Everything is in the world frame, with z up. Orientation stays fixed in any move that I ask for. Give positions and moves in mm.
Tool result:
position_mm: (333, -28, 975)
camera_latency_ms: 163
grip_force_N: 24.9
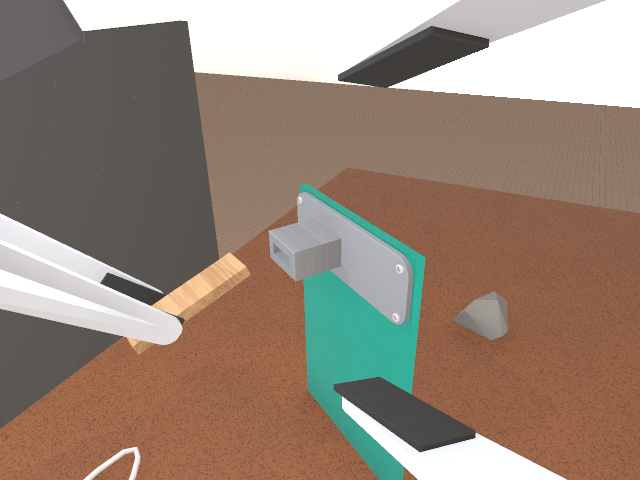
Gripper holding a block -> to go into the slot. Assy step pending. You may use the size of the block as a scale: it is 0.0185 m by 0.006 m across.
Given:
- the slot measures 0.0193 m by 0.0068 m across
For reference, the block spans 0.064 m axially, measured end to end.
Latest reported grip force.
24.9 N
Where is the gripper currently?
(333, -28, 975)
